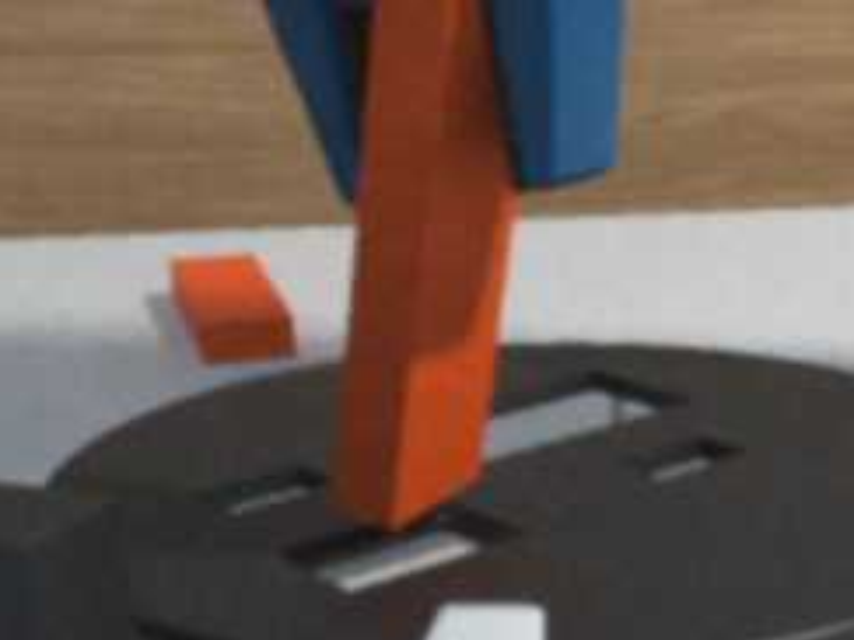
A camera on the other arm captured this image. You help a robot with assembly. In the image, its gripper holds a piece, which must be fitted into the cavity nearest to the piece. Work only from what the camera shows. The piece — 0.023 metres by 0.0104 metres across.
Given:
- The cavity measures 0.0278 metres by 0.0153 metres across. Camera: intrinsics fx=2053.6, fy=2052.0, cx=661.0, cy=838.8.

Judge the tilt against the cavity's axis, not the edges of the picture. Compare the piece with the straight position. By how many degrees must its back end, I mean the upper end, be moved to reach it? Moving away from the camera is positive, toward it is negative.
+9°

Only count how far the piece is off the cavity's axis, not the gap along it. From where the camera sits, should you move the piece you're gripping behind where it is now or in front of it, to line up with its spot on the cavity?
In front

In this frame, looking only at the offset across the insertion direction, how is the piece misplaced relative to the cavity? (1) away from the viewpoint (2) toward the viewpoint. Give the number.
1

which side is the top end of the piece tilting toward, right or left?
right

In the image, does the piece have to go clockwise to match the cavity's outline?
Yes.

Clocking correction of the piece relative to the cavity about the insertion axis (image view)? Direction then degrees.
CW 19 deg

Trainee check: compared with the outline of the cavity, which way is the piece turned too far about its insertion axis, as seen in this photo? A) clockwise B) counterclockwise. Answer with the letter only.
B

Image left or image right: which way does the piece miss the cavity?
Image right

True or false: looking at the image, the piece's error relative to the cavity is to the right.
True

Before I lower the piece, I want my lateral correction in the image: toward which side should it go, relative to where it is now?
The left.
